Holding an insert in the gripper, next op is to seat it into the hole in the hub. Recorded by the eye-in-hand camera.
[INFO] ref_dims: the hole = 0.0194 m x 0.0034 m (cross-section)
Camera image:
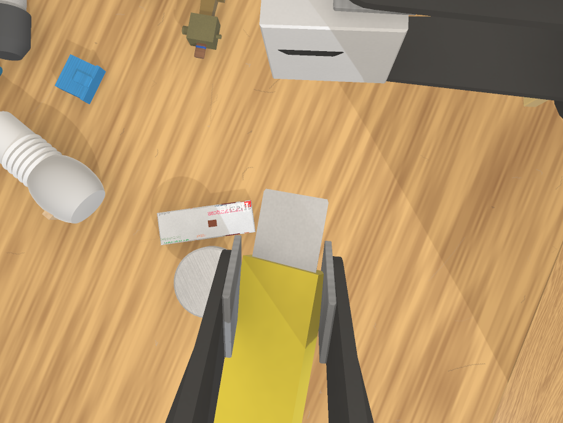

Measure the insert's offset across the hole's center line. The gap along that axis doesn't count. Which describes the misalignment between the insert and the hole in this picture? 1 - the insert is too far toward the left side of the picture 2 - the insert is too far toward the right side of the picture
1

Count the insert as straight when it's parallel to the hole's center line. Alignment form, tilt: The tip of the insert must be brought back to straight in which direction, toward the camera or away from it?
The tip must be brought back 6° away from the camera.

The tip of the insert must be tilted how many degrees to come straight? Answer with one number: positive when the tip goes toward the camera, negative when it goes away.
-6°

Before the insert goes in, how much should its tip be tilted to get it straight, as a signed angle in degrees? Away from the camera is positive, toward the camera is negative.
+6°

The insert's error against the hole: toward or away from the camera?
Toward

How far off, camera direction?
10.8 mm too close to the camera.

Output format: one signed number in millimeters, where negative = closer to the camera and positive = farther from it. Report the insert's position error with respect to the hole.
-10.8

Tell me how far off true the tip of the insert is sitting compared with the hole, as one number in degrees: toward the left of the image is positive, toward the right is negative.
-6°
